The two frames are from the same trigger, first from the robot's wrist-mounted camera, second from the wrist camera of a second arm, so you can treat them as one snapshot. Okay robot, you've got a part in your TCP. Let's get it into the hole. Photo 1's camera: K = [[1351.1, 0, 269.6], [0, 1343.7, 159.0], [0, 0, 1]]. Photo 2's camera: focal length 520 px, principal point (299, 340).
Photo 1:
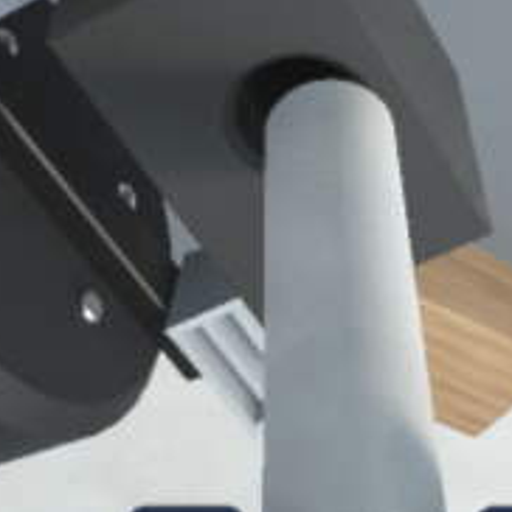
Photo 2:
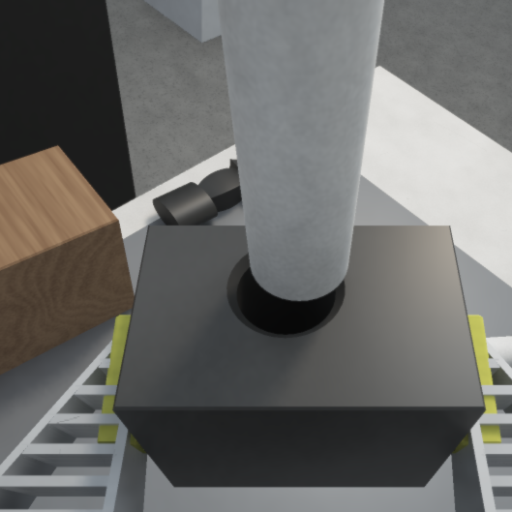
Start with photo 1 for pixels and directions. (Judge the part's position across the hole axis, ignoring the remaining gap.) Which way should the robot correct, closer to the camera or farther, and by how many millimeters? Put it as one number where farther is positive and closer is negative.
-1 mm
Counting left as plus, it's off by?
-4 mm
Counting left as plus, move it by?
4 mm
